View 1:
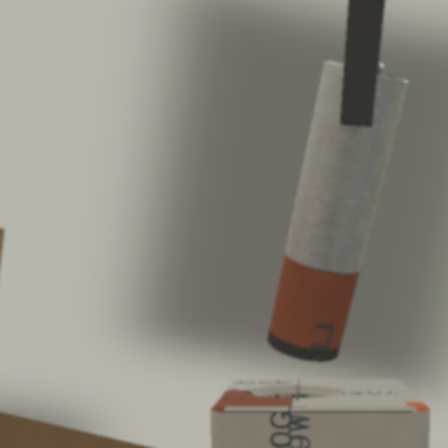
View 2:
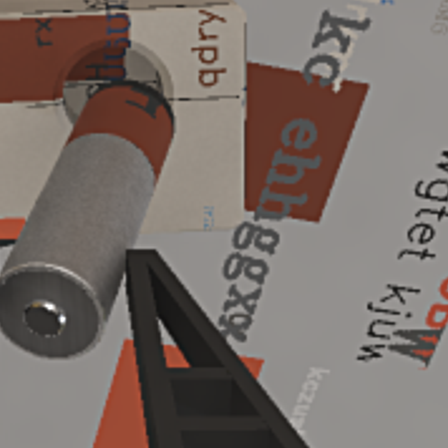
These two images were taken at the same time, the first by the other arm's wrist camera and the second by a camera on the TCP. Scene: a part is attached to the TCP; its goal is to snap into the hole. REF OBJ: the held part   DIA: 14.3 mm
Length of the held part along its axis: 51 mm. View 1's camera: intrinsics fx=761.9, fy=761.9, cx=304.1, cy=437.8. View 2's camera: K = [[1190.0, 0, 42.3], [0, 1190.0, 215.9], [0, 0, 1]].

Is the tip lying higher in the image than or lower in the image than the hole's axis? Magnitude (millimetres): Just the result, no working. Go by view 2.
lower, 1.5 mm

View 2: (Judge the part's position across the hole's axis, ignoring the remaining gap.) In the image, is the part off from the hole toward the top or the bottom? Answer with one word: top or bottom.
bottom

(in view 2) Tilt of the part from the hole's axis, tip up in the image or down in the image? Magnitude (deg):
up, 13.1°

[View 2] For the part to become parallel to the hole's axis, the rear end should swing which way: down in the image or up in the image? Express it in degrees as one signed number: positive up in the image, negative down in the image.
13.1

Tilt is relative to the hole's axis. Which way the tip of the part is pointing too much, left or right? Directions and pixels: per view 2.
It points too much to the right.

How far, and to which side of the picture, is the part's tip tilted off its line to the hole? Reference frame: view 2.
15.1° to the right

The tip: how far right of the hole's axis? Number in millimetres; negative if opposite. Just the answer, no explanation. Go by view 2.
1.9

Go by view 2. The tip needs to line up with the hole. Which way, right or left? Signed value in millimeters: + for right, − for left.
-1.9
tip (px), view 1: [302, 348]
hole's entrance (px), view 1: [294, 391]
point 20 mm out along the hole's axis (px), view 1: [294, 286]
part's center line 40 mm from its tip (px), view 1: [352, 132]
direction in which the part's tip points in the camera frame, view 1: [-0.22, 0.87, 0.44]
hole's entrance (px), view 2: [113, 98]
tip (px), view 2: [129, 120]
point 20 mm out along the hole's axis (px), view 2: [122, 131]
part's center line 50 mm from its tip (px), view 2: [46, 314]
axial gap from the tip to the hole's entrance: 8.2 mm
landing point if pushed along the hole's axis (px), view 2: [125, 107]
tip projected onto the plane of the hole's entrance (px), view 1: [302, 390]
